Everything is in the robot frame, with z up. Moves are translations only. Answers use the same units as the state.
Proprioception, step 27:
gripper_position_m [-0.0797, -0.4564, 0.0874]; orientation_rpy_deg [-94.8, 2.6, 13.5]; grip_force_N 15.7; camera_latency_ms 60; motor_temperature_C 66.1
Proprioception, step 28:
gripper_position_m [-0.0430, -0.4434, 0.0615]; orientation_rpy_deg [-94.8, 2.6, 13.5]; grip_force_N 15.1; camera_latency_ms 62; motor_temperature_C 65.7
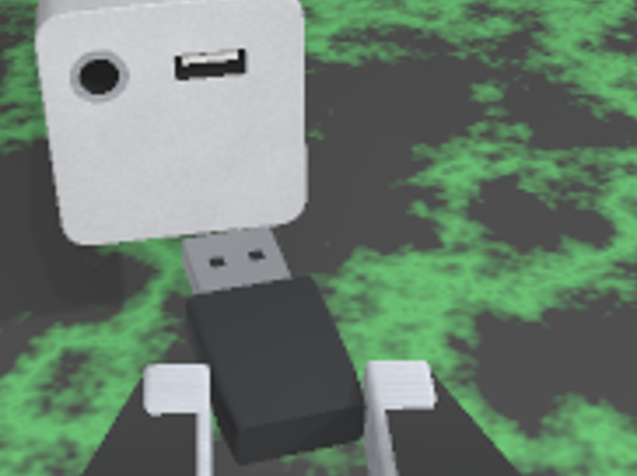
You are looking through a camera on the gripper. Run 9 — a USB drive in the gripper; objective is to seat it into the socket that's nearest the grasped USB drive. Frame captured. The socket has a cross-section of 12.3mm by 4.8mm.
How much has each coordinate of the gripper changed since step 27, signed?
[0.0367, 0.0130, -0.0259]

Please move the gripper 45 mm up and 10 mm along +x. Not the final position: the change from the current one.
[0.0100, 0.0000, 0.0450]
